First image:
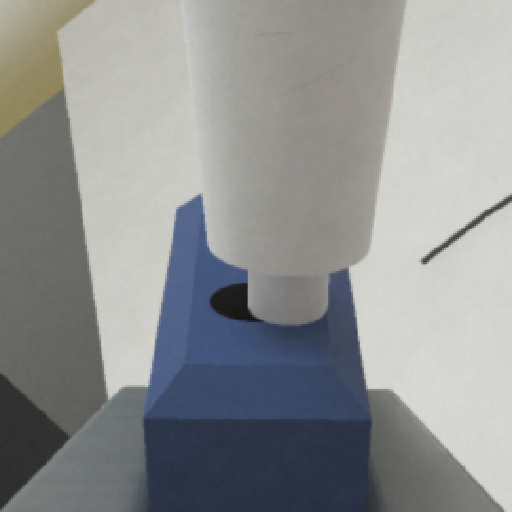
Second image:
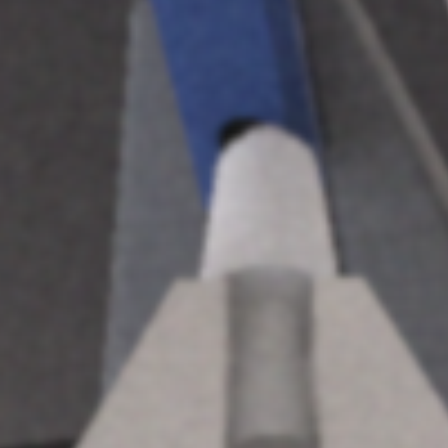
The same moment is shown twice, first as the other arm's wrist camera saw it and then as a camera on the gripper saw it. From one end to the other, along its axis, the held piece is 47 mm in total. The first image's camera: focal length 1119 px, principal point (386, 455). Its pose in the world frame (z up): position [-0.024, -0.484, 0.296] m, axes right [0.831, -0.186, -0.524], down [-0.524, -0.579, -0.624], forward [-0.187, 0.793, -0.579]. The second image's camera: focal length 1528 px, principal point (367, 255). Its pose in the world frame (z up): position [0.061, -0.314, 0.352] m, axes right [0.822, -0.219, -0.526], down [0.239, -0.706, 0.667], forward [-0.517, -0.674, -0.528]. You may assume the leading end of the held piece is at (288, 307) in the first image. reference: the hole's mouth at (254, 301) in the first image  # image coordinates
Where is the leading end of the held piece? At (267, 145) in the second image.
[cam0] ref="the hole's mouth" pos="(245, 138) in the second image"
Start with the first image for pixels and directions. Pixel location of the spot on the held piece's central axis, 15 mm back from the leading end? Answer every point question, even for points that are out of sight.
(292, 87)

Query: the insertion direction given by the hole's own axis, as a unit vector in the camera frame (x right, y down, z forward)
[-0.07, 0.83, 0.56]

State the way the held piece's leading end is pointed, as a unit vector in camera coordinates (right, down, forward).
[-0.07, 0.83, 0.56]

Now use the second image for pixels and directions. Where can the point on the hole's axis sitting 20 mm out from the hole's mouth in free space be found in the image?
(244, 259)

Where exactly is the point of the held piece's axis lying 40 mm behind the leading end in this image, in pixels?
(271, 413)

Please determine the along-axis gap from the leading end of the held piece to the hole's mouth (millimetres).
0.2 mm

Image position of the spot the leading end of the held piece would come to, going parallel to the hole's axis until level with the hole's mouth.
(267, 144)

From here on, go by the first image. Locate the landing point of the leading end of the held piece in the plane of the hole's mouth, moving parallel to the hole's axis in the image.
(288, 309)

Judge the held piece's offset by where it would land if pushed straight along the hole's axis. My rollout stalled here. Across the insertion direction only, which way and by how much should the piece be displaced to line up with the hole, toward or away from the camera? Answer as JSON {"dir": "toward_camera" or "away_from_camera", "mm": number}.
{"dir": "away_from_camera", "mm": 1.1}

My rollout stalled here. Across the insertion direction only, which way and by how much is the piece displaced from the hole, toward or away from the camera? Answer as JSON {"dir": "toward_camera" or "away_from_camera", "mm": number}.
{"dir": "toward_camera", "mm": 1.1}

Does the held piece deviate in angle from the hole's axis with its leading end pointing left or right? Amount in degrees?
0°

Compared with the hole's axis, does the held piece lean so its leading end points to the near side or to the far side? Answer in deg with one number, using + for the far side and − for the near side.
0
